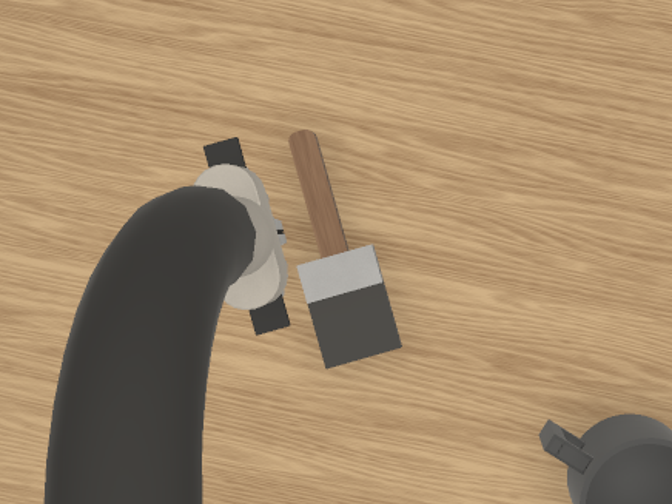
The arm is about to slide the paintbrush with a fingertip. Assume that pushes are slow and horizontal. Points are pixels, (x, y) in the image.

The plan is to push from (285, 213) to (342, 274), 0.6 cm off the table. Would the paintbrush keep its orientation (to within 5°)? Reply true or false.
true
